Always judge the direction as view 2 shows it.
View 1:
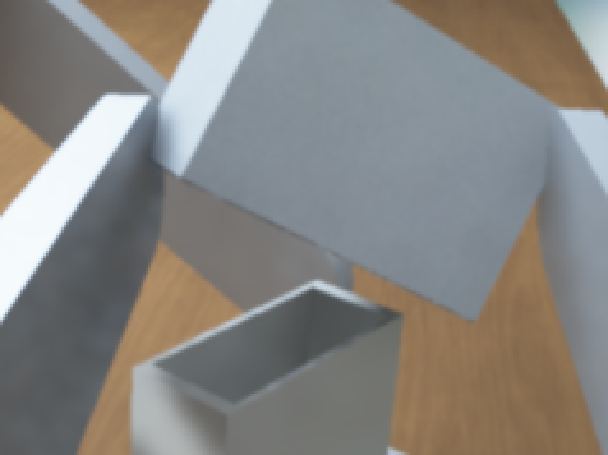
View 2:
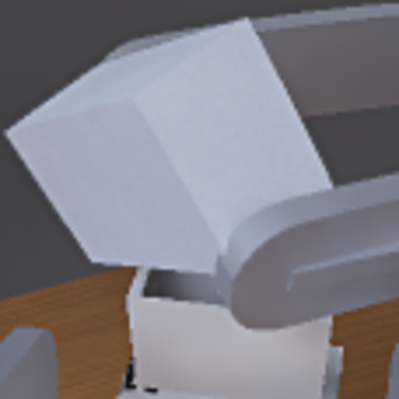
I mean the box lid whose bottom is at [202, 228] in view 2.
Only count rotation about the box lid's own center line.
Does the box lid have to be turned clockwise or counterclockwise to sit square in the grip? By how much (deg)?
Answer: clockwise, 26 degrees
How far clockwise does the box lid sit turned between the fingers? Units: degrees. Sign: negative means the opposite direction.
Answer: -26
